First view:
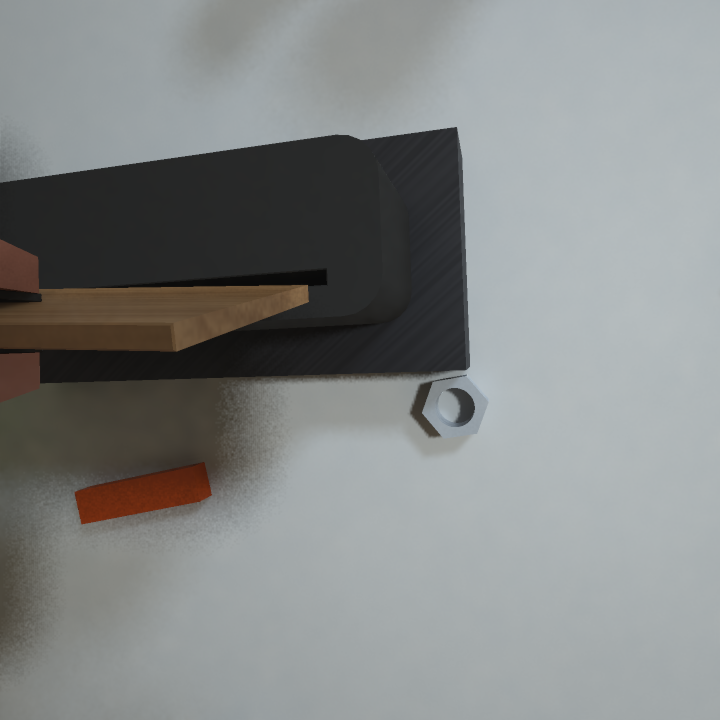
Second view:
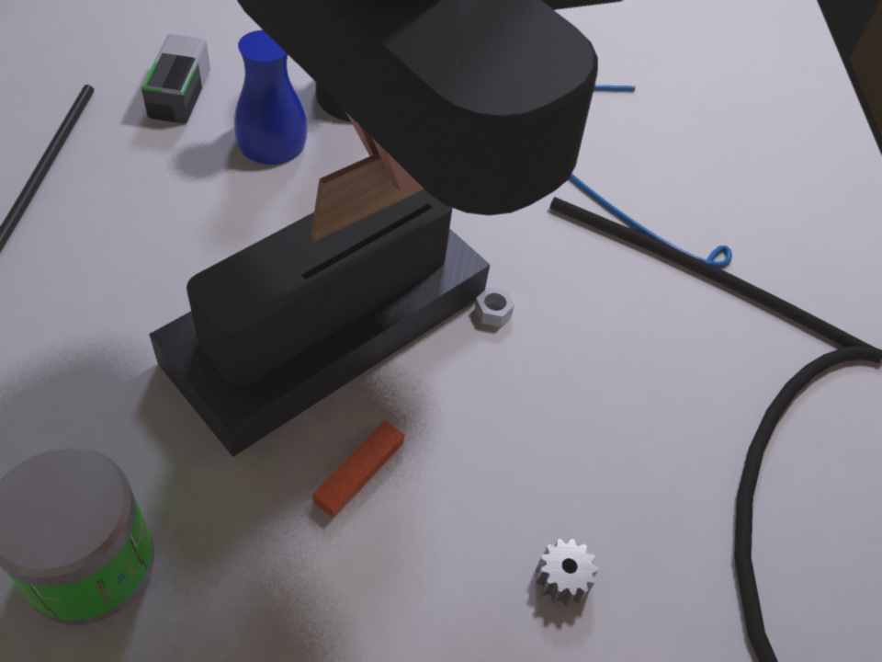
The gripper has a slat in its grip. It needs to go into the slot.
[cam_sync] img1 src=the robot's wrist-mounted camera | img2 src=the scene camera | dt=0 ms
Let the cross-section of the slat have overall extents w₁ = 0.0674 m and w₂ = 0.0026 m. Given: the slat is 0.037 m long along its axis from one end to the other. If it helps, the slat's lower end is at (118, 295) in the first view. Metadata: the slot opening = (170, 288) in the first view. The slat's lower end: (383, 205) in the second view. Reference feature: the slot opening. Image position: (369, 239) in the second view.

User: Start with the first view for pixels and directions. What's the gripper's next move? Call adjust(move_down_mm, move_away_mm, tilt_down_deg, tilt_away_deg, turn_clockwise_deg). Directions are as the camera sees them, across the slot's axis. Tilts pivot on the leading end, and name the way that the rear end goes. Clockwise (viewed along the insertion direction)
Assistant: adjust(-2.6, 4.3, -11, 2, -3)
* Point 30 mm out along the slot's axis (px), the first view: (56, 269)
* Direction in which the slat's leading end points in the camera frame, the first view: [0.23, -0.22, 0.95]
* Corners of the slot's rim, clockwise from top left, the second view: (301, 274), (428, 203), (432, 207), (305, 279)
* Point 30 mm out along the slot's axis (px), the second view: (371, 187)
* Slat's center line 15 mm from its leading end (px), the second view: (389, 183)
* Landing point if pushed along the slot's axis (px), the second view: (381, 240)
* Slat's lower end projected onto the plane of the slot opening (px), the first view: (186, 304)
